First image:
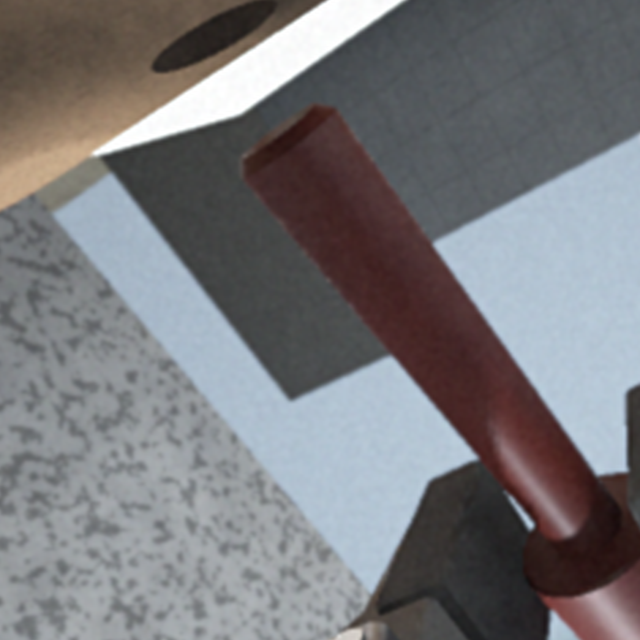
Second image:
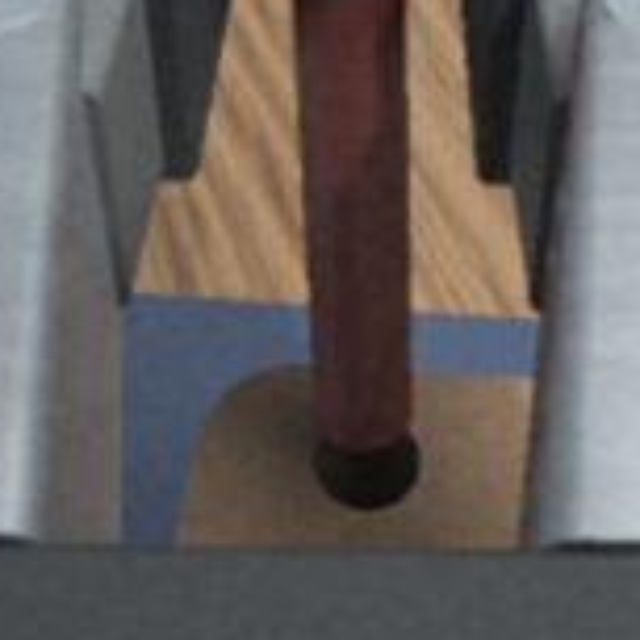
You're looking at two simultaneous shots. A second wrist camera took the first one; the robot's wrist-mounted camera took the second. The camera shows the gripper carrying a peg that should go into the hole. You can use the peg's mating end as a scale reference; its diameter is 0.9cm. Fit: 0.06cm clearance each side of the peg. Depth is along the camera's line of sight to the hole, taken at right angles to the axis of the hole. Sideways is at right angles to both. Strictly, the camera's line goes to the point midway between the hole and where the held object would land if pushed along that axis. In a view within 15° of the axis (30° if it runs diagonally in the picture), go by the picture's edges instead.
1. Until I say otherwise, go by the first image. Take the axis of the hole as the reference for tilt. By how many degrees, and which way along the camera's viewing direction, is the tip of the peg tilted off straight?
9.6° toward the camera
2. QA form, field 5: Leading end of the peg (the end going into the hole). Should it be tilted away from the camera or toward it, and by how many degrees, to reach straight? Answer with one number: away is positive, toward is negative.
9.6°
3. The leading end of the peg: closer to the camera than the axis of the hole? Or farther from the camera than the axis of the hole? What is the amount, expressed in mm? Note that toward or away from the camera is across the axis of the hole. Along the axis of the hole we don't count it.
0.5 mm closer
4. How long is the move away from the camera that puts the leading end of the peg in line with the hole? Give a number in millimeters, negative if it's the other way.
+0.5
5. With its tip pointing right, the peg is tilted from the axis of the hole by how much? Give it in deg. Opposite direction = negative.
-6.0
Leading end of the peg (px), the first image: (278, 130)
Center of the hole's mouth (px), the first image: (215, 36)
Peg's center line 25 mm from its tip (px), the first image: (471, 378)
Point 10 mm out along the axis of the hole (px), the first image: (304, 174)
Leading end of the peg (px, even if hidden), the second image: (364, 420)
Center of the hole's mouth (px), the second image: (367, 460)
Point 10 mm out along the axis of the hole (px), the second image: (368, 393)
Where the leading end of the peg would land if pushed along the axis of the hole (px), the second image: (363, 463)
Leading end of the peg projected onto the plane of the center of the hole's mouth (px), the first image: (216, 34)
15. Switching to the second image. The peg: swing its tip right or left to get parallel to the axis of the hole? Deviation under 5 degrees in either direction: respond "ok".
ok
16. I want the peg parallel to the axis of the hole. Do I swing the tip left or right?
Left
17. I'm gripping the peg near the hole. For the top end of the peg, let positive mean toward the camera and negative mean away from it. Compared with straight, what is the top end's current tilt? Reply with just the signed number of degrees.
-11.1
